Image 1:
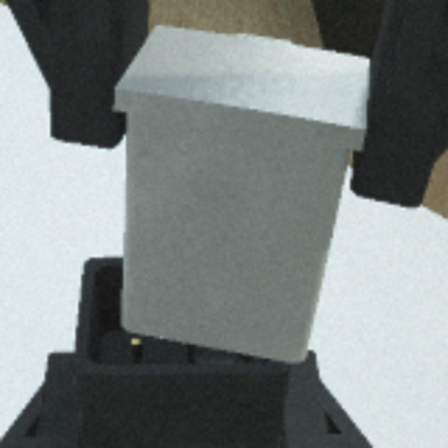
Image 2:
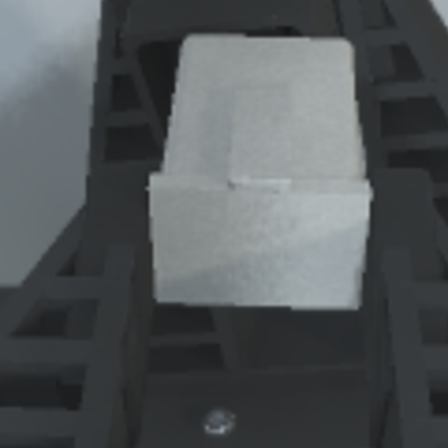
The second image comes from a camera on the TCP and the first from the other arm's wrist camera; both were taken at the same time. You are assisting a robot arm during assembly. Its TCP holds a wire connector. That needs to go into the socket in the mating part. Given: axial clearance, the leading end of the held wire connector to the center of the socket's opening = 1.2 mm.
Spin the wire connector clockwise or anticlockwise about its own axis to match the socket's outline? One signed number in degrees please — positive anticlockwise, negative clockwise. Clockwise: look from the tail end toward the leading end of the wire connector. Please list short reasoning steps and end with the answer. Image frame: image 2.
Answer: Across its leading end, its midline runs from (183, 87) to (349, 91)
Matched to the socket, that would run from (186, 101) to (348, 77)
So it's rolled about 12° clockwise
Answer: 12
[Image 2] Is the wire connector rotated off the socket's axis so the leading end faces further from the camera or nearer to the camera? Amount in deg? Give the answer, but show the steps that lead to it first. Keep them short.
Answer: If it were straight, the wire connector would be seen about 40° from end-on
It's seen about 35° from end-on
Its tail end leans 40 - 35 = 5° nearer to the camera, so its leading end points further from the camera
Answer: Further, 5°
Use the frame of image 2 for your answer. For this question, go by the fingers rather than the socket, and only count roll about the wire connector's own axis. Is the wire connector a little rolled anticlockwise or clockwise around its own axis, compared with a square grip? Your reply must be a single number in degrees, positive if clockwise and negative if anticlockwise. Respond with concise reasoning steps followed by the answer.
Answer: Across its leading end, its midline runs from (183, 87) to (349, 91)
Square in the fingers, that would run from (183, 87) to (349, 91)
So it's rolled about 0°
Answer: 0
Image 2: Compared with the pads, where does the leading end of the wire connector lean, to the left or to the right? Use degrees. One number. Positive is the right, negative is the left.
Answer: 1
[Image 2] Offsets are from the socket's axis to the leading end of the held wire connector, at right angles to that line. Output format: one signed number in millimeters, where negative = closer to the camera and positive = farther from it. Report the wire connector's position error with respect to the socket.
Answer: -1.2
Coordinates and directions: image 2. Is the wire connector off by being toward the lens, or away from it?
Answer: Toward the lens, 1.2 mm.
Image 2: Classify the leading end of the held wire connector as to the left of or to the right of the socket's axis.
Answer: Right
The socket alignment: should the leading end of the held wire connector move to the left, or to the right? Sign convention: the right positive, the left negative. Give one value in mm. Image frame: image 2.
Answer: -4.2
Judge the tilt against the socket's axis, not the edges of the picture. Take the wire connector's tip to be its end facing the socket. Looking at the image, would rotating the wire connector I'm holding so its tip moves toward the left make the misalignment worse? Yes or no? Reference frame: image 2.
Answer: Yes
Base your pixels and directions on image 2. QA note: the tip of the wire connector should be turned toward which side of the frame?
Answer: Right
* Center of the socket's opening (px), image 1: (181, 310)
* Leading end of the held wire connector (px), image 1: (222, 304)
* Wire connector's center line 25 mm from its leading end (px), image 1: (249, 88)
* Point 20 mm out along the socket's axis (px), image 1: (179, 155)
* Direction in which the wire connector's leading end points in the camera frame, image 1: [-0.05, 0.69, 0.72]
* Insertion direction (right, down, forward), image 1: [0.02, 0.64, 0.77]
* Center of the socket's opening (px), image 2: (229, 85)
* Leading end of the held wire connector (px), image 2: (266, 89)
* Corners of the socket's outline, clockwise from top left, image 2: (132, 44), (300, 24), (323, 125), (166, 140)
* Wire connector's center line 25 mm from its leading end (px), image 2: (259, 238)
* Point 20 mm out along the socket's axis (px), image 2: (208, 210)
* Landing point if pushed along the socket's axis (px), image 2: (267, 82)
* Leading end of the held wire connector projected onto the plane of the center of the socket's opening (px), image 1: (222, 311)
